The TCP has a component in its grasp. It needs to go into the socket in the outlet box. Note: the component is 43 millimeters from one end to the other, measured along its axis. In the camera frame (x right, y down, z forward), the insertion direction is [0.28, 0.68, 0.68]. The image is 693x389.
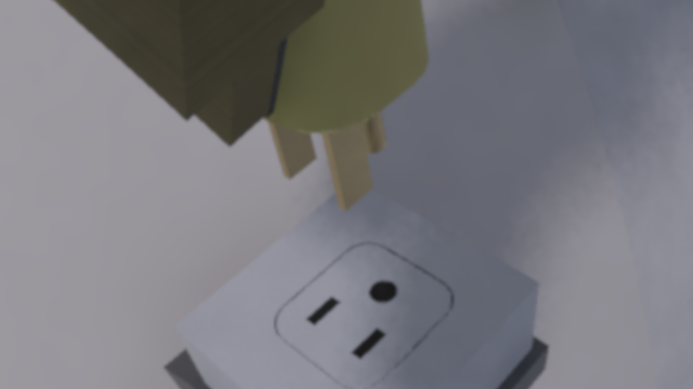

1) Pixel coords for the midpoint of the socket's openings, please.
(363, 310)
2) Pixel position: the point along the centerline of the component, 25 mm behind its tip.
(319, 34)
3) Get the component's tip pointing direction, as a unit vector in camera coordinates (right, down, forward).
[0.29, 0.68, 0.67]
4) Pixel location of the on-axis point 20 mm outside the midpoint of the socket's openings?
(349, 242)
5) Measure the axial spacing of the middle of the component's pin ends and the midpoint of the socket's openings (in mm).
35.6 mm
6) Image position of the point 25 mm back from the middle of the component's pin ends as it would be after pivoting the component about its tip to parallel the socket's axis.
(320, 35)
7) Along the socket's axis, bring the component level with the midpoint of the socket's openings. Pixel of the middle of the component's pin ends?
(375, 299)
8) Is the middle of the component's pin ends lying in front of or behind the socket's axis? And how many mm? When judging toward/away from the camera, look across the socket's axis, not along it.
Behind, 2.0 mm
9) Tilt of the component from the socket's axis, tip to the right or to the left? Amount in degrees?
0 deg
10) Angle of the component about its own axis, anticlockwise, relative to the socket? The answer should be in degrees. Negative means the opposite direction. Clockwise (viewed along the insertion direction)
0
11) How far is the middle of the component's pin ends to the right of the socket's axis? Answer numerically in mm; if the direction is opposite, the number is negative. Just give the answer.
+2.7
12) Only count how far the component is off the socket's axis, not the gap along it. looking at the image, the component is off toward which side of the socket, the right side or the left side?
the right side
